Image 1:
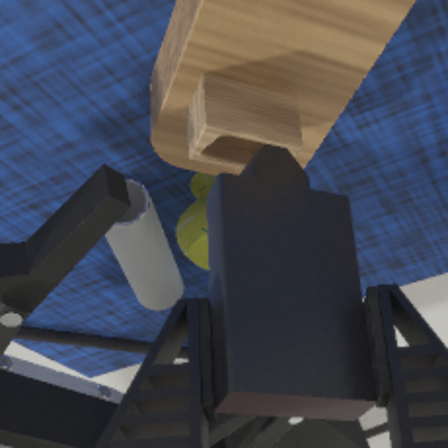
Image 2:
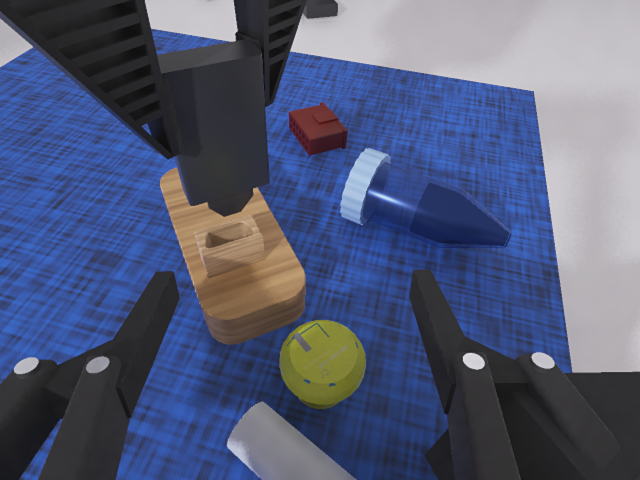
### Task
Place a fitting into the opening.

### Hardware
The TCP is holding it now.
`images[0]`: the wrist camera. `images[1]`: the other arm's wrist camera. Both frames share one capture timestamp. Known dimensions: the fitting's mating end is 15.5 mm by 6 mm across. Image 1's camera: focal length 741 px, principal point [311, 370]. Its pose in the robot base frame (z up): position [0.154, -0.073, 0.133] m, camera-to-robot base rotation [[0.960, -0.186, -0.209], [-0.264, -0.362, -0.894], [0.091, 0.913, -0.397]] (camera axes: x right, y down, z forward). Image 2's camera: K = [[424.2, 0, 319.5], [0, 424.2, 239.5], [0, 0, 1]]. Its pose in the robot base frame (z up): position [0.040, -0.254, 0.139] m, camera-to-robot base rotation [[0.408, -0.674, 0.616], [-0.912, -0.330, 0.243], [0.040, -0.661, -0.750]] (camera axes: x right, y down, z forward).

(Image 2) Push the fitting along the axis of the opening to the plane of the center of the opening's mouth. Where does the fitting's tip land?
[232, 218]
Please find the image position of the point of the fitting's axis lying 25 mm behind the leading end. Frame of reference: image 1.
[284, 256]
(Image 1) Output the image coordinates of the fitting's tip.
[274, 149]
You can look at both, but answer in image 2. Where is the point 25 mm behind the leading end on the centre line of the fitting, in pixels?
[221, 153]
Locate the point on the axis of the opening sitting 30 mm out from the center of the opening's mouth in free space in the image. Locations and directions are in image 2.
[215, 163]
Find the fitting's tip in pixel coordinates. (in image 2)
[231, 212]
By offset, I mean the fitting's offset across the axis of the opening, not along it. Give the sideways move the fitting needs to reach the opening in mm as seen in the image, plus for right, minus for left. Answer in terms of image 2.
-2.3 mm
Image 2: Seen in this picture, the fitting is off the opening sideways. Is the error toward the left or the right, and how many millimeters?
Toward the right, 2.3 mm
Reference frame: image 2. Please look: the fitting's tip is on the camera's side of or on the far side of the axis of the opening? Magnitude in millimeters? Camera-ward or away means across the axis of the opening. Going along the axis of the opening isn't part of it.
6.8 mm to the far side
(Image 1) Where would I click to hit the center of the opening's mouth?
[245, 153]
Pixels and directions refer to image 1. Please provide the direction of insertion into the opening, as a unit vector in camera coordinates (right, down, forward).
[-0.09, -0.91, 0.40]
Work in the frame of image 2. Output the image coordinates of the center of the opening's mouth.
[228, 233]
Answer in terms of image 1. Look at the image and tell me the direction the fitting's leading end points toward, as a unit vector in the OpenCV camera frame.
[-0.09, -0.91, 0.40]
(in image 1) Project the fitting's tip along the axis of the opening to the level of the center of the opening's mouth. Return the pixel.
[273, 137]
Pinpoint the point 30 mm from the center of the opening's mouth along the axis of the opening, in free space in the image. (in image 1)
[254, 279]
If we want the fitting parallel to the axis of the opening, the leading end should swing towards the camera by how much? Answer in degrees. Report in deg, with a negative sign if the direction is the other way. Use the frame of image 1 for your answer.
0.0
